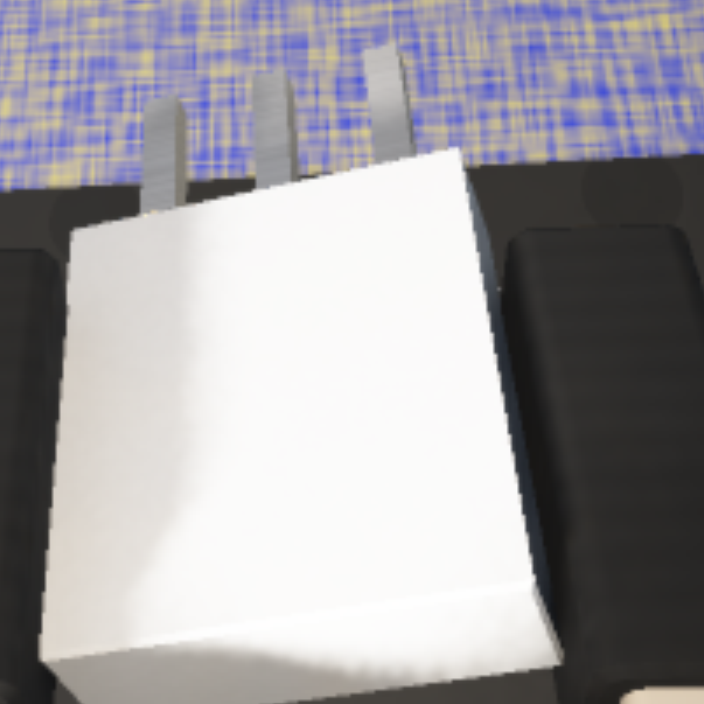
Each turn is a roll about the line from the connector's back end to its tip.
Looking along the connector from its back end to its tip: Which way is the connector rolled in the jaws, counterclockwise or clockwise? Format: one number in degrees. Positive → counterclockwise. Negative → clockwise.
15
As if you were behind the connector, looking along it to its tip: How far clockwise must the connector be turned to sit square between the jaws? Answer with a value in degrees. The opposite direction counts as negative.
15
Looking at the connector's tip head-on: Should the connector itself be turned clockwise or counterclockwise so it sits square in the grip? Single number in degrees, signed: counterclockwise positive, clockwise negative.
15
